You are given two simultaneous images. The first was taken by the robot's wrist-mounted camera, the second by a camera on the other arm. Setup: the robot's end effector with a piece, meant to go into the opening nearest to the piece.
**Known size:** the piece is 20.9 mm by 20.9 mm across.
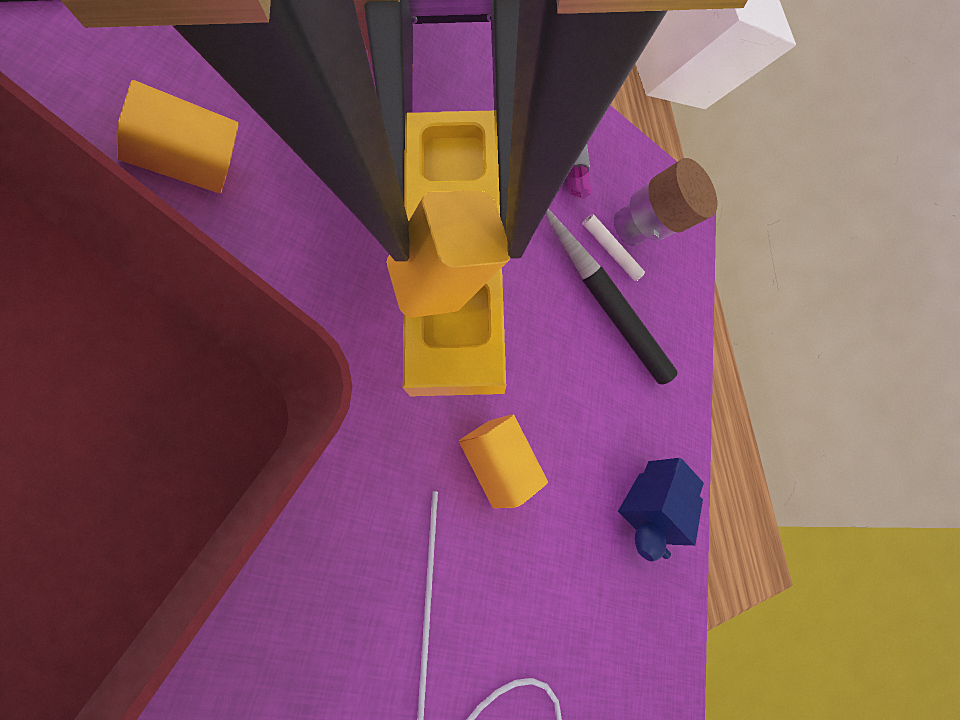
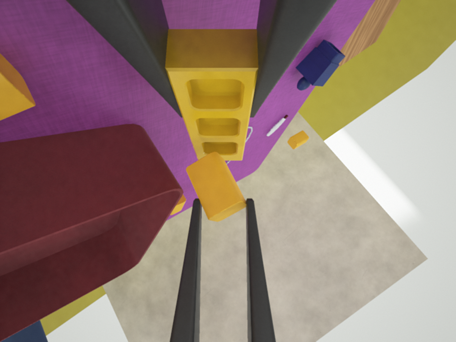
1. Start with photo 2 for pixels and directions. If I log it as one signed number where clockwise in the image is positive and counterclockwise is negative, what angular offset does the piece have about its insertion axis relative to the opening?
-16°
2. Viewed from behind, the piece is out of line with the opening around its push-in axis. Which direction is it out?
Counterclockwise
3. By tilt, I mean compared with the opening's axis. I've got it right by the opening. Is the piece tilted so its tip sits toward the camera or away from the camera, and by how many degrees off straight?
Tip away from the camera, 8°
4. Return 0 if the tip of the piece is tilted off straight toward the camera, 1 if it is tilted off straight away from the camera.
1
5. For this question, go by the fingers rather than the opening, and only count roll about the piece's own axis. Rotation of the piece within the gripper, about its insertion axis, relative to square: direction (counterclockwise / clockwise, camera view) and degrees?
counterclockwise, 17°
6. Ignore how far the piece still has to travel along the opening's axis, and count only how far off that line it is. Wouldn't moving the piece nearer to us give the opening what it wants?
No
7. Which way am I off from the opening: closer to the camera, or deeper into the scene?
Closer to the camera.
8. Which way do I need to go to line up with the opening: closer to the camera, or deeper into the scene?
Deeper into the scene.
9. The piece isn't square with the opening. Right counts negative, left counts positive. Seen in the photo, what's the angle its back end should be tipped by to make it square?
25°
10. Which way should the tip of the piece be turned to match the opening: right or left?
Right
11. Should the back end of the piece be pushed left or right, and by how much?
Left, 25°
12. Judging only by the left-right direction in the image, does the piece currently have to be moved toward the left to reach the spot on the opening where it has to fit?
No
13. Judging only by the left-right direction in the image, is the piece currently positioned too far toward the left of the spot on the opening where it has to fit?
Yes
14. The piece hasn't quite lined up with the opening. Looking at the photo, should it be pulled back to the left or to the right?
It should be pulled back to the right.
